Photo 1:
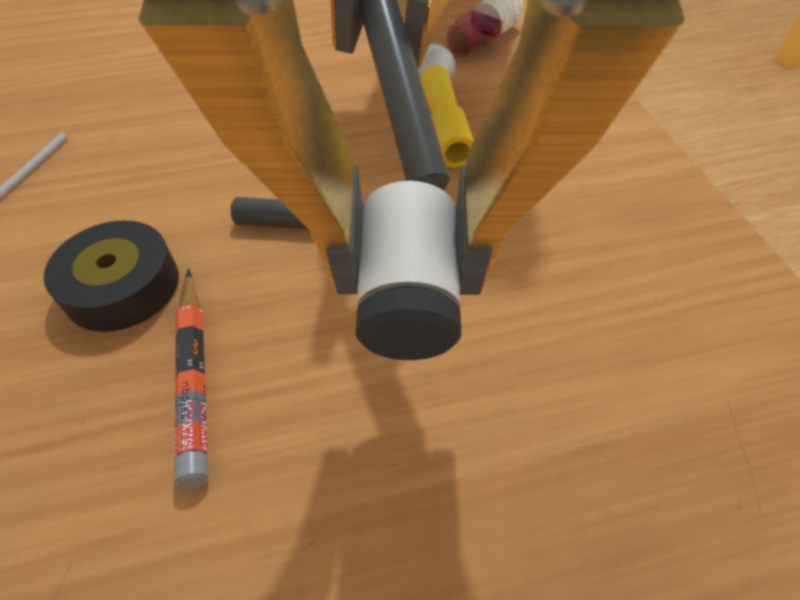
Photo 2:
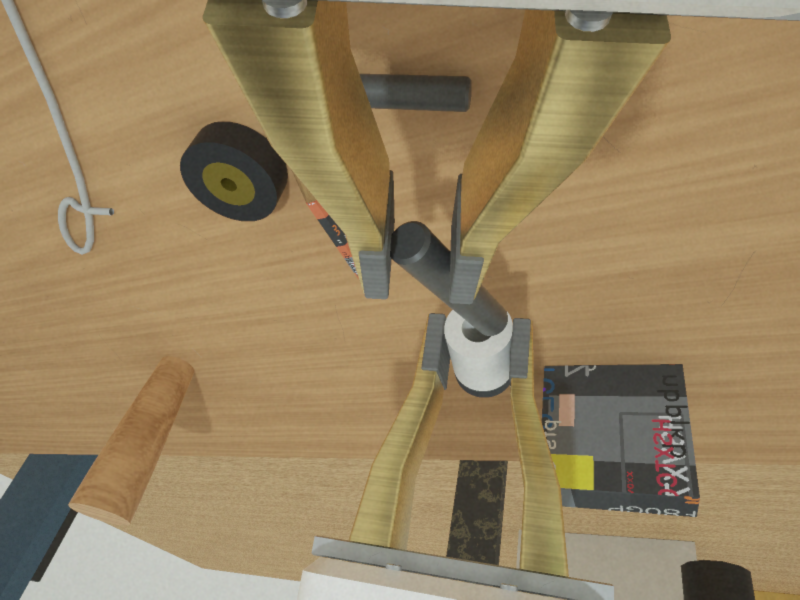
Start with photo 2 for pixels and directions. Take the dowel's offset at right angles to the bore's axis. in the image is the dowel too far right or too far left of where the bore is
too far right

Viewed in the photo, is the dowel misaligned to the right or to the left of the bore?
Right

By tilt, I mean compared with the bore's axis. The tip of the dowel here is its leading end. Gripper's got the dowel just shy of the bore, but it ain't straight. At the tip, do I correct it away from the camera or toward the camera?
Toward

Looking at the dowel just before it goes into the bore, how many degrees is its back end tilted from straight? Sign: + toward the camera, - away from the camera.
+10°

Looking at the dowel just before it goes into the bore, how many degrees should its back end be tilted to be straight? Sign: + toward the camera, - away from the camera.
-10°

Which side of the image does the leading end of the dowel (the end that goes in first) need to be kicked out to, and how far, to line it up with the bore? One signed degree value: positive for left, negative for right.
16°

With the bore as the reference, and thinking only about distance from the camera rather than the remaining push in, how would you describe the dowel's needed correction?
Further from the camera

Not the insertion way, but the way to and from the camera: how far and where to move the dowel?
2 mm farther from the camera
